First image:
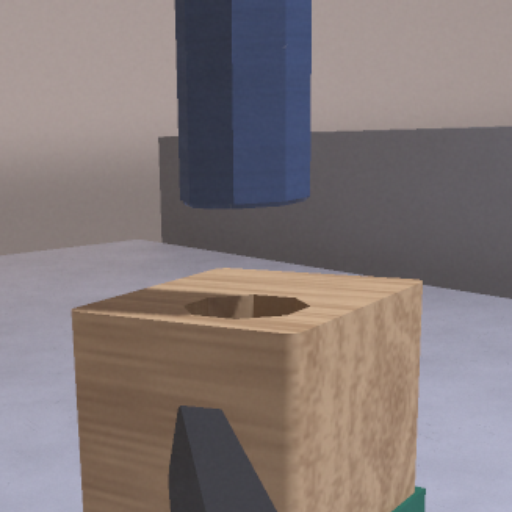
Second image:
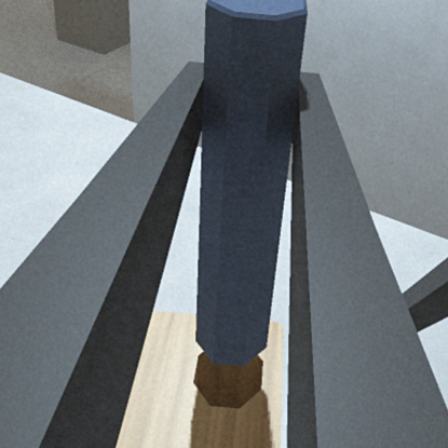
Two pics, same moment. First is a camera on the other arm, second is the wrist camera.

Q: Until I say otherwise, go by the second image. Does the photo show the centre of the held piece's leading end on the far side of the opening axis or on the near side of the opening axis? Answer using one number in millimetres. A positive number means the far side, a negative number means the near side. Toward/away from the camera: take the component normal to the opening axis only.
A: 0.0
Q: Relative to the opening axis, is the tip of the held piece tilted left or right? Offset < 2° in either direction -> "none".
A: none
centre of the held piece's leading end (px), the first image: x=243, y=203
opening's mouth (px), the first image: x=245, y=306
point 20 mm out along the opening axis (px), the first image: x=244, y=200
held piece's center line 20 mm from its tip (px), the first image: x=242, y=90
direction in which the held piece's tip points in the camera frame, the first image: [0.06, 0.96, 0.26]
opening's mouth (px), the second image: x=229, y=371
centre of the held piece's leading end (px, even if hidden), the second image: x=232, y=332
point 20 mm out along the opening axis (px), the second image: x=232, y=331
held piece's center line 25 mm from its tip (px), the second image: x=236, y=275
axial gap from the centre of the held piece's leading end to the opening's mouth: 19.5 mm
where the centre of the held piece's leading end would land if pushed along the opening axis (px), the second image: x=229, y=371
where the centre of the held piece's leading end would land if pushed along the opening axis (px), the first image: x=244, y=306
